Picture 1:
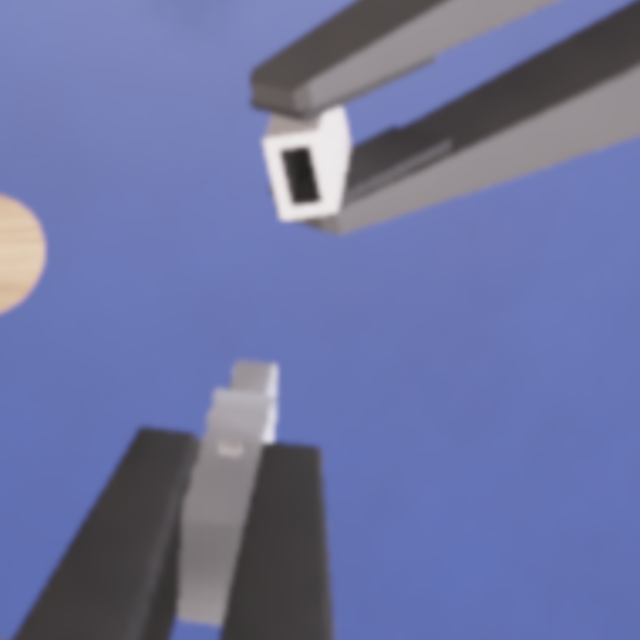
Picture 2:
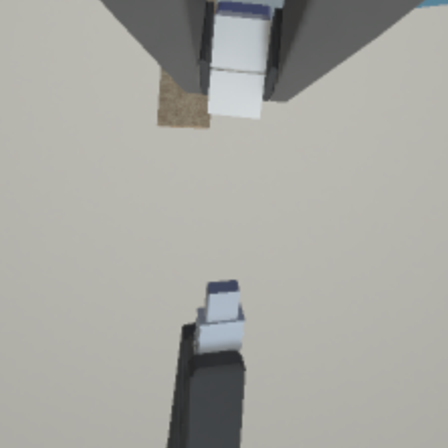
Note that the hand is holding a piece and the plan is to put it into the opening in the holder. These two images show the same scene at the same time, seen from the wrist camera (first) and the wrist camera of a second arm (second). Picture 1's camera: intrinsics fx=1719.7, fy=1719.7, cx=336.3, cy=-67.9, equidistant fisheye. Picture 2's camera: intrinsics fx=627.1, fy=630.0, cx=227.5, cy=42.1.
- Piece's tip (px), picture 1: [254, 394]
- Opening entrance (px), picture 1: [300, 176]
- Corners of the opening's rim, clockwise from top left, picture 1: [276, 148], [311, 143], [324, 203], [290, 208]
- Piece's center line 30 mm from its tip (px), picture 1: [213, 565]
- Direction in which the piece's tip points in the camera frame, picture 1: [0.08, -0.26, 0.96]
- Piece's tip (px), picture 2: [223, 286]
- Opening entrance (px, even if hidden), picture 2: [234, 107]
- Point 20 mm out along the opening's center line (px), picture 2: [227, 180]
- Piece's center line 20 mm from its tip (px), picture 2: [217, 341]
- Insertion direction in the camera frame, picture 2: [0.08, -0.91, -0.41]
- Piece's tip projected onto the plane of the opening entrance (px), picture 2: [242, 108]
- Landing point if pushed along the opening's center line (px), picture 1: [303, 188]

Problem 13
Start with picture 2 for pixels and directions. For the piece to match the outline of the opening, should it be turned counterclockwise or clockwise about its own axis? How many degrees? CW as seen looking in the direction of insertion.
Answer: Counterclockwise, 15°

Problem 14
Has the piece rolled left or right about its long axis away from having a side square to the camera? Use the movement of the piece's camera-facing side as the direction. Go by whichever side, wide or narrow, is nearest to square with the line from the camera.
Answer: Right

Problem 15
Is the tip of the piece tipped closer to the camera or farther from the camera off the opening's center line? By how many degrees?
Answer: 0°

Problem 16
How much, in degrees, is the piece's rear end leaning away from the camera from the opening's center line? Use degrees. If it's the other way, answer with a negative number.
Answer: 0

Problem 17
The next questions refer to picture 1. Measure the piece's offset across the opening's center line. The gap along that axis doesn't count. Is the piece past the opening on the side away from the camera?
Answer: Yes

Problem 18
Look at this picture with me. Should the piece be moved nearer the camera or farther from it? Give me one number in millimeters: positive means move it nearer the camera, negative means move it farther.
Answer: +1.6 mm
